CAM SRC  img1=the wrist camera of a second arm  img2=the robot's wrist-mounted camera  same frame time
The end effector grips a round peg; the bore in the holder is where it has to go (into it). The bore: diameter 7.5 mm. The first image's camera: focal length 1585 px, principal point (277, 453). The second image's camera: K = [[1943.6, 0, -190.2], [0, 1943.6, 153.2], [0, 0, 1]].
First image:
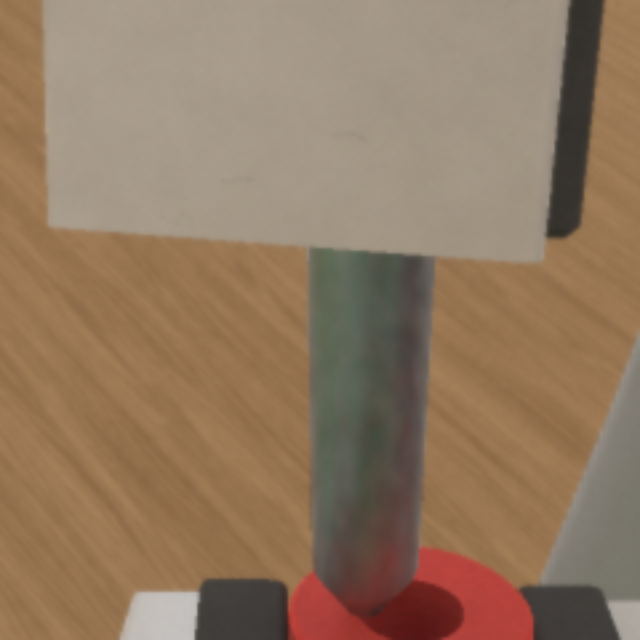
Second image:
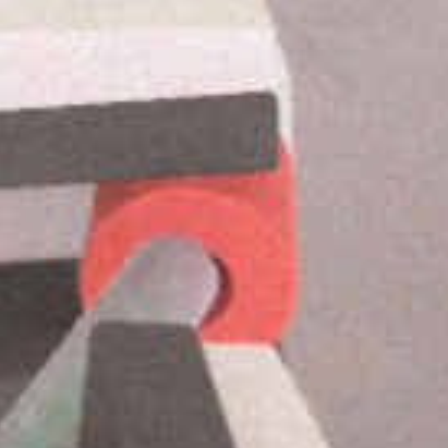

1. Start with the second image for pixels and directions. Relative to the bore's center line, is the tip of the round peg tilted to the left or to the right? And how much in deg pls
14° right
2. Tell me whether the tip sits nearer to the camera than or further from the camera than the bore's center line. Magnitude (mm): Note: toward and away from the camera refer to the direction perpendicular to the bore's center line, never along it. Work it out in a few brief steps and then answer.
The second image: tip at (188, 253), bore at (186, 287)
The first image: tip at (364, 601), bore at (411, 610)
Let g be the gap along the axis, d the offset away from the second image's camera, and s the offset to the right in the second image
s ≈ -0.1 mm
In the second image it looks -2.7 mm out along the axis: 0.46 g + 0.89 d = -2.7
In the first image it looks 0.4 mm out along the axis: 0.81 g + 0.59 s = 0.4
Solving: g = 0.6 mm, d = -3.3 mm
Answer: 3.3 mm nearer
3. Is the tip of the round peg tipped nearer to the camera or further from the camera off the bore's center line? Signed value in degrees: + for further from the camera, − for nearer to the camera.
1
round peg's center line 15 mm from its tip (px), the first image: (367, 448)
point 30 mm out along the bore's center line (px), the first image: (442, 209)
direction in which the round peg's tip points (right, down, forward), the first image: [0.03, 0.71, 0.70]
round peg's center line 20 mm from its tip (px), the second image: (109, 366)
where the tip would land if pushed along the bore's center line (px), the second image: (188, 250)
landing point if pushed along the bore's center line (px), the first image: (364, 607)
